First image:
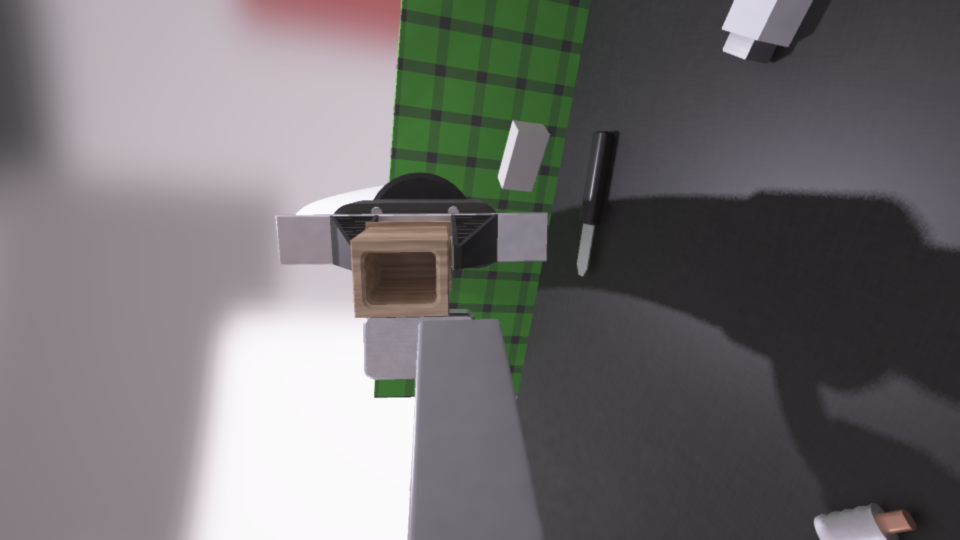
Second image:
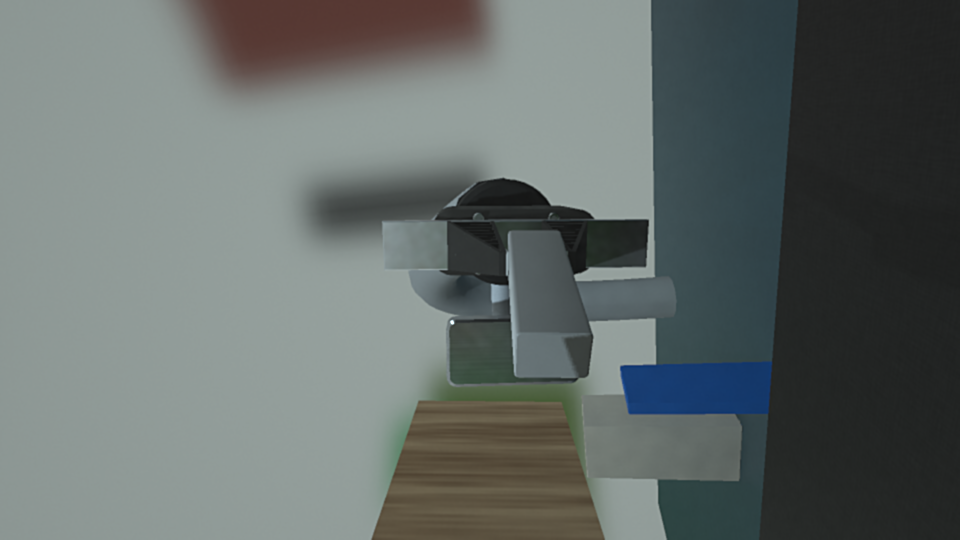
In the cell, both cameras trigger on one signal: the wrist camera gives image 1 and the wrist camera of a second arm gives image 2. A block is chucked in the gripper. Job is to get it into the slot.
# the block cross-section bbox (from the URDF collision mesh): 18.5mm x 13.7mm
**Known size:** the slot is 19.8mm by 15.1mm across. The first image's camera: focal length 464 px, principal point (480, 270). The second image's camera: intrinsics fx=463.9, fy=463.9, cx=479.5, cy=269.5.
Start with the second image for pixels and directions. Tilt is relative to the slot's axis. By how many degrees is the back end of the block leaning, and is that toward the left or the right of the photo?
3°, toward the right.
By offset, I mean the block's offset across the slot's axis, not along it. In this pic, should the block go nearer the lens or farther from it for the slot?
Farther
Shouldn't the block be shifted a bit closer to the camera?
No
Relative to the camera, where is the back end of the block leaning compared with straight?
Toward the camera
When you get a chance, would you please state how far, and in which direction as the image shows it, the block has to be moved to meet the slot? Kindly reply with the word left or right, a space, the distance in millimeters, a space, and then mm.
left 16.6 mm
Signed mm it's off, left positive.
-16.6 mm
